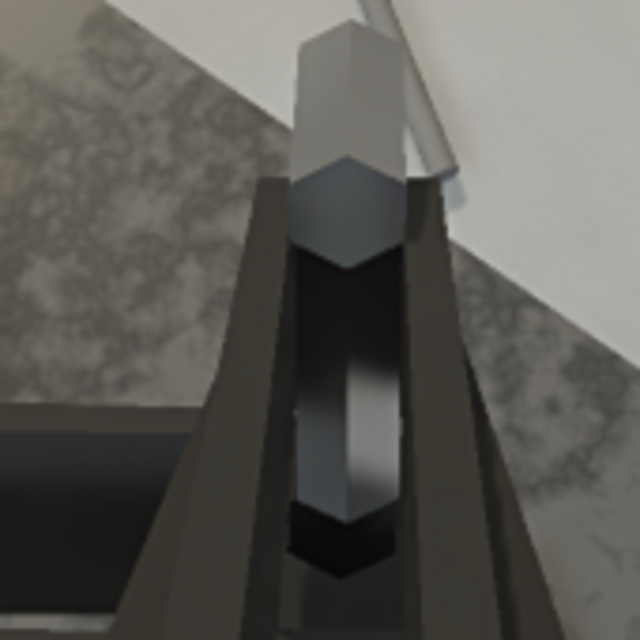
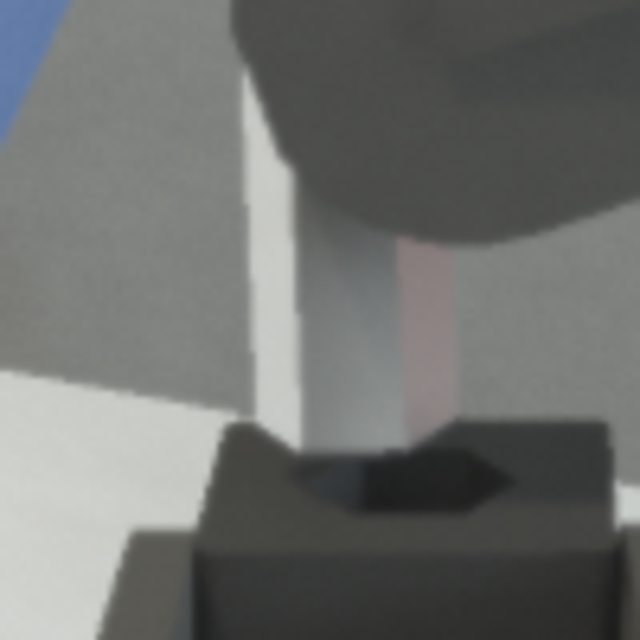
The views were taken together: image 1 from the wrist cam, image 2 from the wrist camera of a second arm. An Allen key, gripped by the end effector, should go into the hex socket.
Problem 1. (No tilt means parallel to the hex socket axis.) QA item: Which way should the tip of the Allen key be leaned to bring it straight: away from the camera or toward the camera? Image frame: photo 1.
The tip should be leaned 2° away from the camera.

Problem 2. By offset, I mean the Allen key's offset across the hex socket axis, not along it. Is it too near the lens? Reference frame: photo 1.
No
